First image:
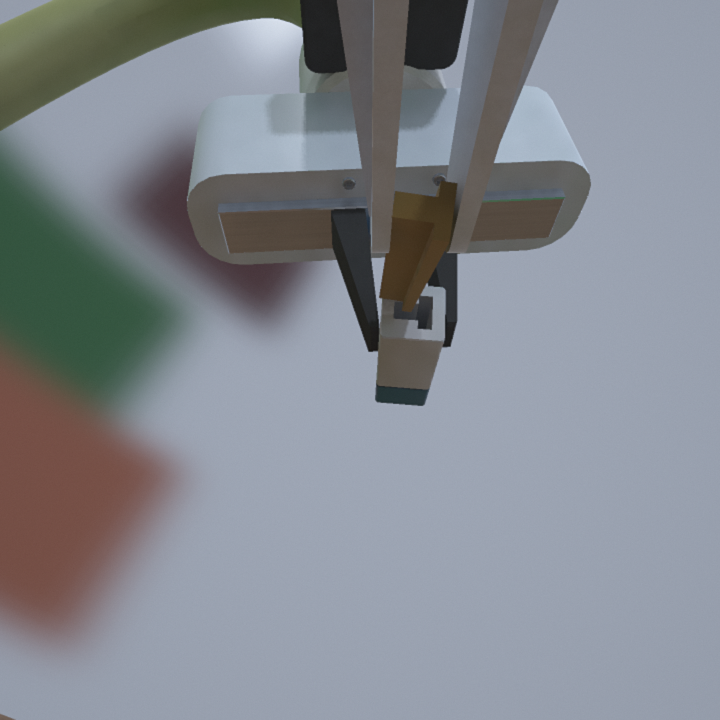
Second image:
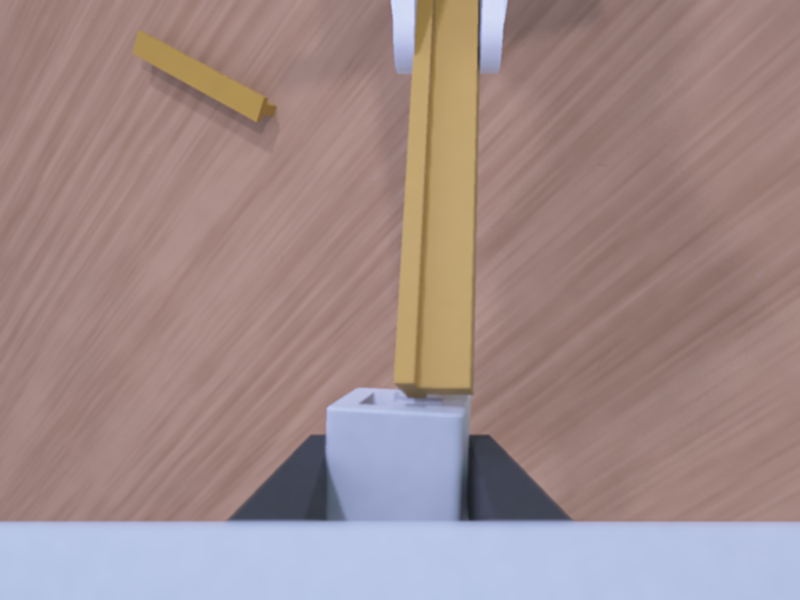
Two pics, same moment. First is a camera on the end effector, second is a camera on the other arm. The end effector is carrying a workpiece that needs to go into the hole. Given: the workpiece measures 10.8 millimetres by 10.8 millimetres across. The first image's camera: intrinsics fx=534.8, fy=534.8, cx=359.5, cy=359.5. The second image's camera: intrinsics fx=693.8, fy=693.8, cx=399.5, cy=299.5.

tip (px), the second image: [436, 391]
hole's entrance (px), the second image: [403, 399]
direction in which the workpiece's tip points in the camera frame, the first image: [0.01, 0.07, 1.00]
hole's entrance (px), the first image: [413, 311]

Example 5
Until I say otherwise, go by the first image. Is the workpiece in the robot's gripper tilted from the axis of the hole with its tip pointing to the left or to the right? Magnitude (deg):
3° left
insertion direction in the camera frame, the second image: [-0.02, 1.00, 0.03]
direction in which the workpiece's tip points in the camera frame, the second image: [-0.06, 0.94, -0.34]
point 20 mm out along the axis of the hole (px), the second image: [406, 274]

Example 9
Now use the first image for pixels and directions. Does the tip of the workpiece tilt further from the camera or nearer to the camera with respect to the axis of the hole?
further

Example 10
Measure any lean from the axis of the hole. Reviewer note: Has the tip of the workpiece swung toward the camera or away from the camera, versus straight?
The tip has swung 21° away from the camera.

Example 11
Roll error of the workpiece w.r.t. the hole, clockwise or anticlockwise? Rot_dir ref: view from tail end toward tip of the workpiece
clockwise

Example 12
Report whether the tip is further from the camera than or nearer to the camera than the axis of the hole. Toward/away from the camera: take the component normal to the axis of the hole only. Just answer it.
further

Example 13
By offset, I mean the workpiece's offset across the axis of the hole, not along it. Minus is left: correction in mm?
6.0 mm
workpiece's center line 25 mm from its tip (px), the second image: [441, 241]
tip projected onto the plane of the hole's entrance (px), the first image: [396, 297]
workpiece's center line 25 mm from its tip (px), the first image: [402, 274]
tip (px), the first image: [396, 293]
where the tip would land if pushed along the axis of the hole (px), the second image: [435, 406]
